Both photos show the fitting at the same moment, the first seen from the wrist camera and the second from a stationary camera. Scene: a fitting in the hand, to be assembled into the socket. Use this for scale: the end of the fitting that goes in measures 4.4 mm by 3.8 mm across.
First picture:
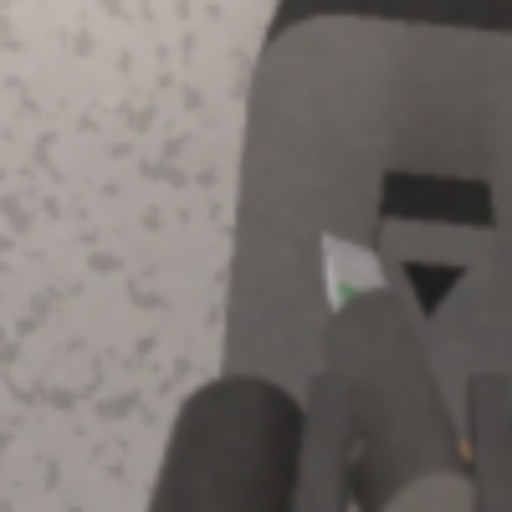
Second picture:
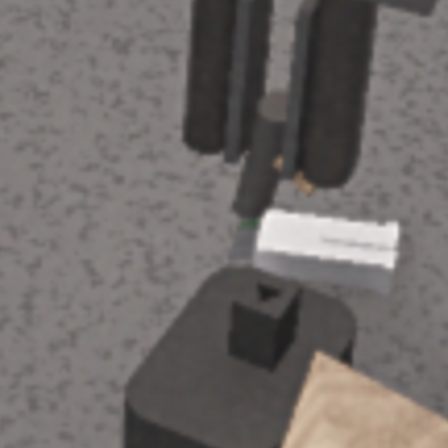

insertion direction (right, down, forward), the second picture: [-0.11, 0.80, 0.59]
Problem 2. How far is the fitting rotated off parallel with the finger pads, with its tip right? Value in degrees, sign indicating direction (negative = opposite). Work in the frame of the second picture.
-9
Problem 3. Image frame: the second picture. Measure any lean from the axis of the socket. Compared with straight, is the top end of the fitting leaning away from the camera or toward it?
Toward
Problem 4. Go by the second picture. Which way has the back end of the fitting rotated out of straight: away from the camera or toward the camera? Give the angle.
Toward the camera, 8°
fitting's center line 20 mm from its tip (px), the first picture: (379, 383)
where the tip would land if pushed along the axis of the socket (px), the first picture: (342, 242)
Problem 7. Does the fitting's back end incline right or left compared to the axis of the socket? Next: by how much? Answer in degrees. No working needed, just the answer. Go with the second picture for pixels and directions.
7° right
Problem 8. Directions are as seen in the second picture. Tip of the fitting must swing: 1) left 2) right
2
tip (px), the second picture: (237, 255)
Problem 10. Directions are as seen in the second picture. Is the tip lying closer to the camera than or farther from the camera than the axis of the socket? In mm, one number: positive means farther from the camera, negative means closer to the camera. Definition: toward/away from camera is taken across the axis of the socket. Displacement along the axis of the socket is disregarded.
5.0
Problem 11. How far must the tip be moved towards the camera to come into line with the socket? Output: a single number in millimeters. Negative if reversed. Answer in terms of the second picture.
5.0
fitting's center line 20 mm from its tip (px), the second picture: (259, 178)
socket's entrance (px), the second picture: (267, 292)
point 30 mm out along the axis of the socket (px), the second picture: (281, 156)
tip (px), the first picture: (341, 256)
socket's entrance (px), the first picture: (432, 282)
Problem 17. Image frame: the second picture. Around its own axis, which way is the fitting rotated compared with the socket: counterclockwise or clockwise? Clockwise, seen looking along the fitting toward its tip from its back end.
clockwise
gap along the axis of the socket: 3.3 mm
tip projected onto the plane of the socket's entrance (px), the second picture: (236, 269)
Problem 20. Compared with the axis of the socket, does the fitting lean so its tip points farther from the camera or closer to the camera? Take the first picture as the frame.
closer
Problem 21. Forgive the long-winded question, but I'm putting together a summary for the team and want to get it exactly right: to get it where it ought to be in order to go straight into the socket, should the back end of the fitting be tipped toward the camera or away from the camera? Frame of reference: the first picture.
Toward
